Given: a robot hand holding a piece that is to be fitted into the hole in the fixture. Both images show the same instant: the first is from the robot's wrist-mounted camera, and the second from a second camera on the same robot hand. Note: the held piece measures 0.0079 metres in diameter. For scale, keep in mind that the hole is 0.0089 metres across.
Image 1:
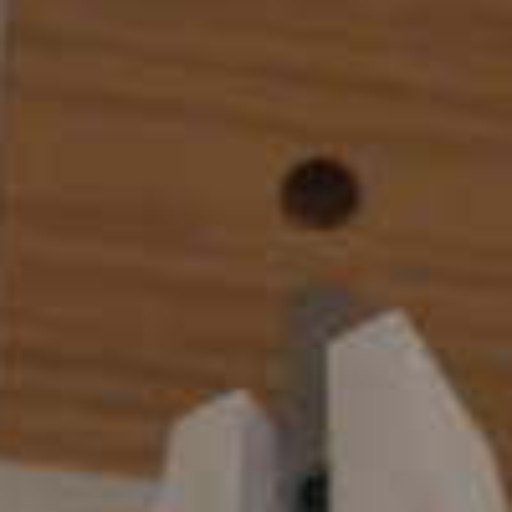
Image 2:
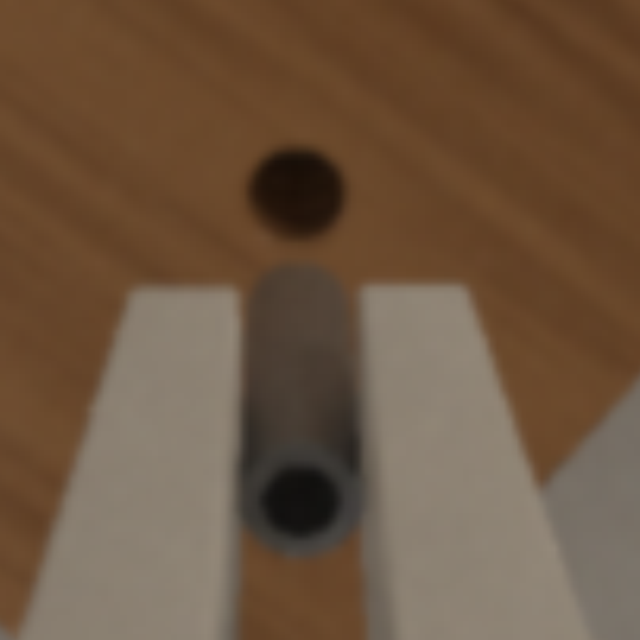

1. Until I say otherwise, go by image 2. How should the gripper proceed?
It's lined up and straight, so push it straight in.
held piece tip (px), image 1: (323, 315)
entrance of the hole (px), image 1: (320, 198)
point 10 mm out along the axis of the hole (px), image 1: (321, 238)
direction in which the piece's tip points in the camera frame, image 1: [0.00, -0.48, 0.88]
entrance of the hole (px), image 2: (296, 198)
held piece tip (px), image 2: (298, 309)
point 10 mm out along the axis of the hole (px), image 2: (296, 237)
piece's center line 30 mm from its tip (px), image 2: (300, 500)
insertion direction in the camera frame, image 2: [-0.01, -0.23, 0.97]
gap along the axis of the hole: 26 mm
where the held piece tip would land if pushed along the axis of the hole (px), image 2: (296, 194)
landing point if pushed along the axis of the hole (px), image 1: (321, 201)
